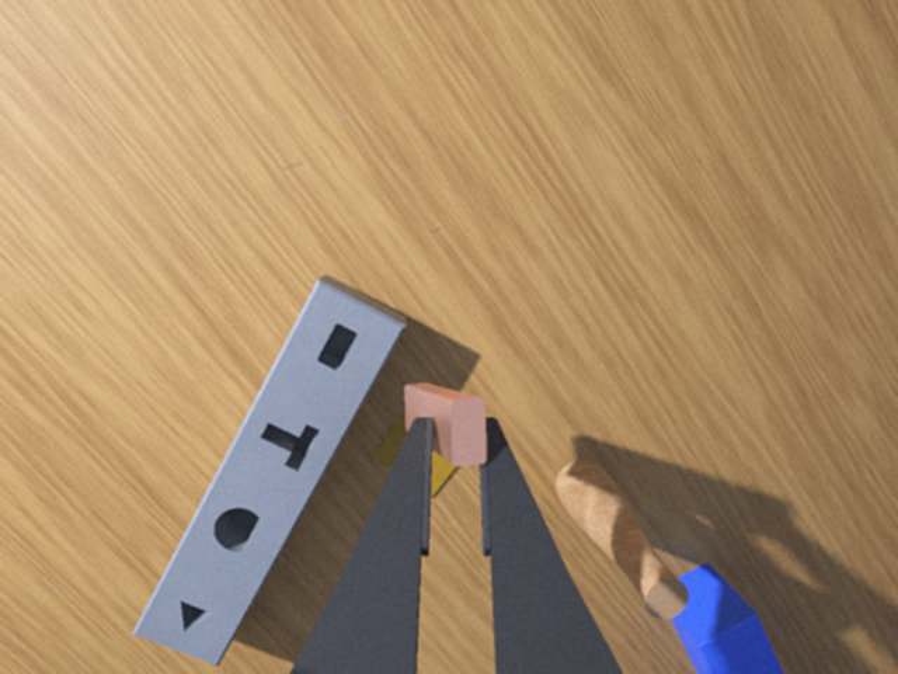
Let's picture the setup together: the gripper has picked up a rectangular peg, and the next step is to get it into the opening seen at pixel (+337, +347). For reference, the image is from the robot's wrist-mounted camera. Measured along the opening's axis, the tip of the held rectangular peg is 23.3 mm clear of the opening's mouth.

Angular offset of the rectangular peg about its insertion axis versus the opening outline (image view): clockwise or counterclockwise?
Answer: counterclockwise

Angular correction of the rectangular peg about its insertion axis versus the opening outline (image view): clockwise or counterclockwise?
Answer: clockwise

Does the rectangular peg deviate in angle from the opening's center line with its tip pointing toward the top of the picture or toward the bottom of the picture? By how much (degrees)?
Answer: 11° down

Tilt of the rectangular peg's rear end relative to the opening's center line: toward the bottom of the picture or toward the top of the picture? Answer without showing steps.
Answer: Up

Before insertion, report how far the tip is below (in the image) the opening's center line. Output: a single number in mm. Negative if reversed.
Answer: 14

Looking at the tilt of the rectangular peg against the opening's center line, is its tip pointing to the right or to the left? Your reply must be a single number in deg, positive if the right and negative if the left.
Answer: -11

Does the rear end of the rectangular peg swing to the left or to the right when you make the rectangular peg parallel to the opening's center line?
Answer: Left

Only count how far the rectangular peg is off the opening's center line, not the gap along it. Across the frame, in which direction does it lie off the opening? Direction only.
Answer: right

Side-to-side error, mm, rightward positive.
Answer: 25 mm

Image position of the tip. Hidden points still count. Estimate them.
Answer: [418, 407]

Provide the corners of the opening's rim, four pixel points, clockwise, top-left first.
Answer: [336, 322], [358, 333], [338, 371], [315, 360]

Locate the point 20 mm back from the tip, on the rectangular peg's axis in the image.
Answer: [437, 416]

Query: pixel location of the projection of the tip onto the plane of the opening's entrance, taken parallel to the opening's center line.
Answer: [415, 385]
